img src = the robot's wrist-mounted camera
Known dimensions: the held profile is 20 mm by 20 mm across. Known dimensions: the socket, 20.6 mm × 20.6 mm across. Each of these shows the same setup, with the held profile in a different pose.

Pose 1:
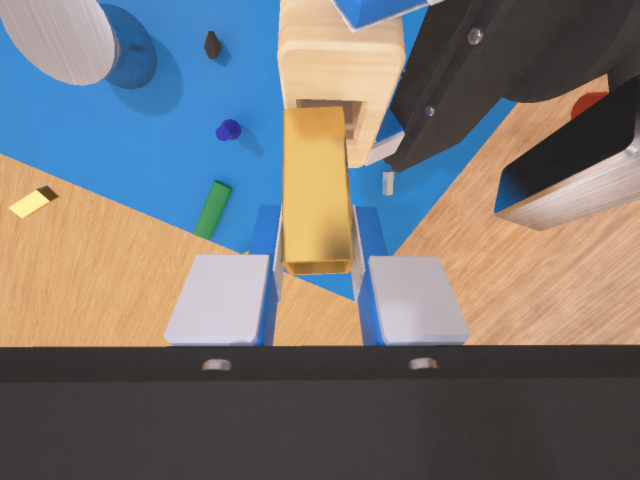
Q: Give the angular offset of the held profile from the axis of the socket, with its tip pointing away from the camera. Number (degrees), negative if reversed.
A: 4
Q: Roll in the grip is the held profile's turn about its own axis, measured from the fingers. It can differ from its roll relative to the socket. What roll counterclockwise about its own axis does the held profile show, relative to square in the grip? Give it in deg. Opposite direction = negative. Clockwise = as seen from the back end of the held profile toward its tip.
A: 3
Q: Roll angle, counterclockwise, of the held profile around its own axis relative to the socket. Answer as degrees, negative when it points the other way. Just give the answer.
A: 3
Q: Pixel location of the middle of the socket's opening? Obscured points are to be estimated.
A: [329, 125]

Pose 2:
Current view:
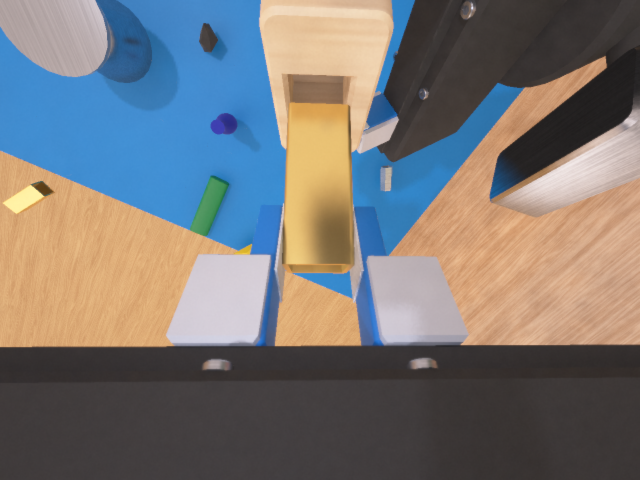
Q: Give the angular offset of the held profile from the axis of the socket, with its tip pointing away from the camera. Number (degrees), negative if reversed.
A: 0
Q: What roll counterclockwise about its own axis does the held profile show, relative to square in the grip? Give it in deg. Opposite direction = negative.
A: 0
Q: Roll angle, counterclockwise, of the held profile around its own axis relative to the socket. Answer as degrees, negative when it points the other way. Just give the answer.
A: 0
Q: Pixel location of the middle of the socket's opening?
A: [318, 104]

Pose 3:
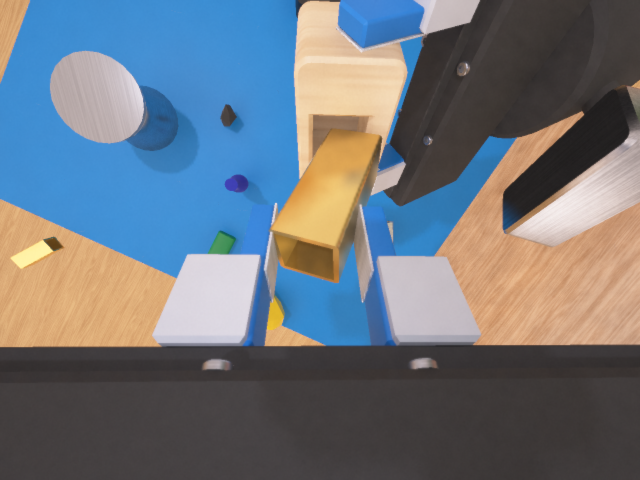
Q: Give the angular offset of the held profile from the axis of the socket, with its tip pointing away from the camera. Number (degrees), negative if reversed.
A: 10
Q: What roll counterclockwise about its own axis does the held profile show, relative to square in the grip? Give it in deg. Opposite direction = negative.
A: 6
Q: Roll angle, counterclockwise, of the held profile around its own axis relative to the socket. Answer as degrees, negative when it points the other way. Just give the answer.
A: 7
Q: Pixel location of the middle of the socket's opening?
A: [338, 142]
